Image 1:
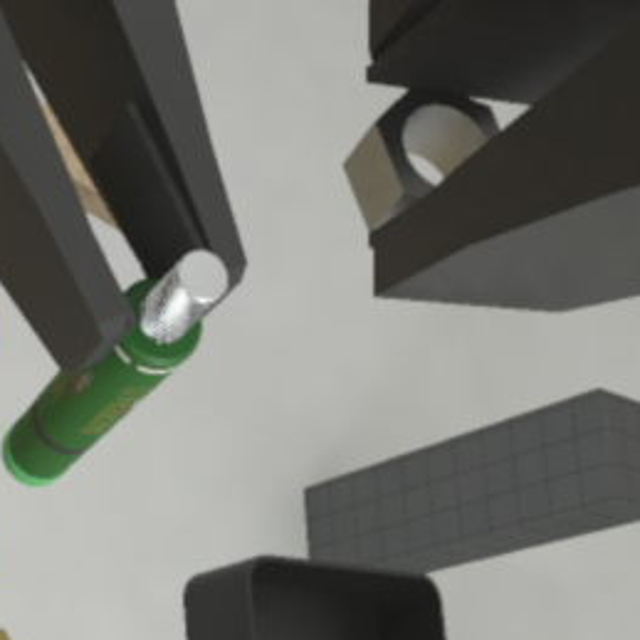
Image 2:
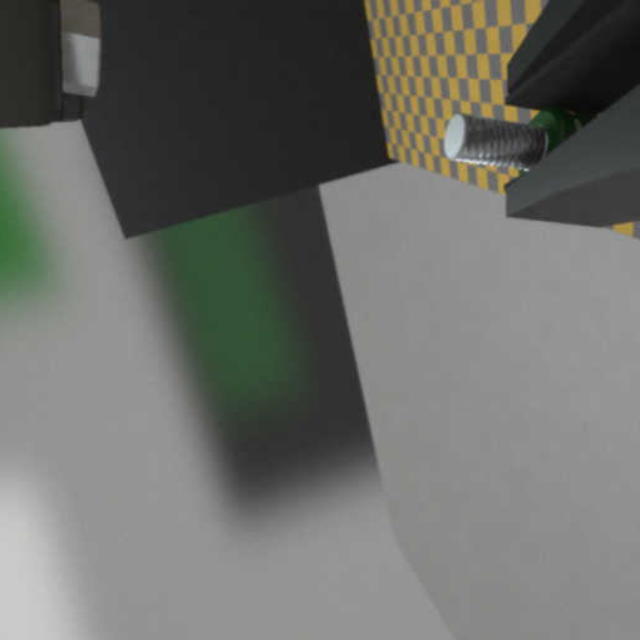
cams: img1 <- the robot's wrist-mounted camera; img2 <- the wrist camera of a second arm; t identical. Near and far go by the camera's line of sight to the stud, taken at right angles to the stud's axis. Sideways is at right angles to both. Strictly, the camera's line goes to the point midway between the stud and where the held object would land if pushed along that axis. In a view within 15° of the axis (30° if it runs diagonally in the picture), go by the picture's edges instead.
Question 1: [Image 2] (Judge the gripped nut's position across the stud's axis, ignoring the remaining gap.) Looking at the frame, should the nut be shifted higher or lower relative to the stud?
Lower
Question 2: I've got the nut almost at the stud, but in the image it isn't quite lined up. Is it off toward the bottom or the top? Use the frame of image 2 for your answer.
top
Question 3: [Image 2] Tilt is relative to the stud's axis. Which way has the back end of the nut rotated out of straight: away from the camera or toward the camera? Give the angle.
Toward the camera, 8°
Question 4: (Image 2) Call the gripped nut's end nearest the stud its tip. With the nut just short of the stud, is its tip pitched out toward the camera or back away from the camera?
Back away from the camera
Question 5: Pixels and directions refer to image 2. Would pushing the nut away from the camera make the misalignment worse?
Yes
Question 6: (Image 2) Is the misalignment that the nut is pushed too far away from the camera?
Yes
